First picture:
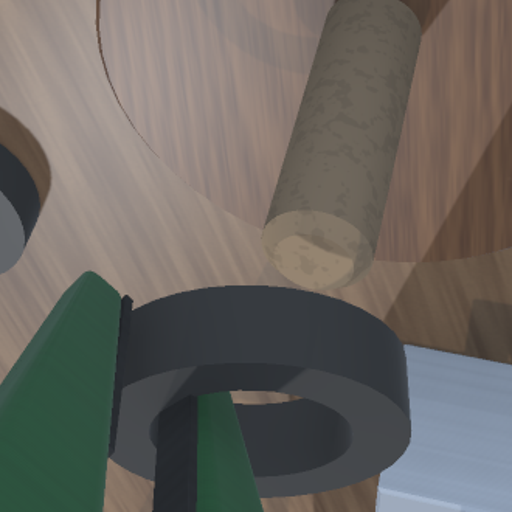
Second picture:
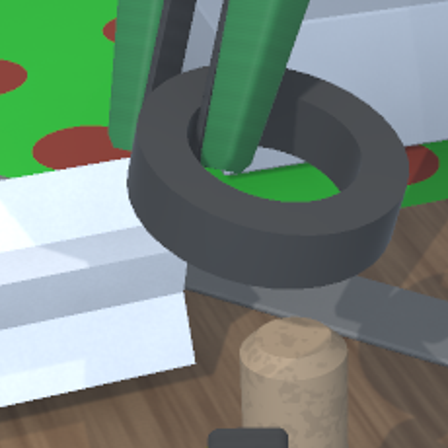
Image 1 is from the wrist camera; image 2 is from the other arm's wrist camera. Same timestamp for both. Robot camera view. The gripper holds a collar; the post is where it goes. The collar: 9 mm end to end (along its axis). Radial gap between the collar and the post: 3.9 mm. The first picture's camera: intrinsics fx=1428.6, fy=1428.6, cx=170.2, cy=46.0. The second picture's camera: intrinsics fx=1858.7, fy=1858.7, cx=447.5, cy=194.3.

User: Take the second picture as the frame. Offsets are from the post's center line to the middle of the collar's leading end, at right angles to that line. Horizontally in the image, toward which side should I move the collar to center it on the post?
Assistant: The right.
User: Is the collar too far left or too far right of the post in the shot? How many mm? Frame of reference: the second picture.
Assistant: Left, 3 mm
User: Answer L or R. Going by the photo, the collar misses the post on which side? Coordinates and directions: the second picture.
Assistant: L
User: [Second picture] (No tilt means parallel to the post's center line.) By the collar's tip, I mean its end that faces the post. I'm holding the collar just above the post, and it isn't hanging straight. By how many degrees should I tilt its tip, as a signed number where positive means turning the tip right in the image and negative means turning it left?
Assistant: 12°
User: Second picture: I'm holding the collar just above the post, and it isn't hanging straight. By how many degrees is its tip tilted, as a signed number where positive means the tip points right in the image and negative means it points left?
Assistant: -12°
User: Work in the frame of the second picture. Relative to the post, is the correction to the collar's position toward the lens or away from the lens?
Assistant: Toward the lens
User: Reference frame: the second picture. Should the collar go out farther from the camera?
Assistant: No
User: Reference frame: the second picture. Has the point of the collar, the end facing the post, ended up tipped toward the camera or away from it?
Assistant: Away from it
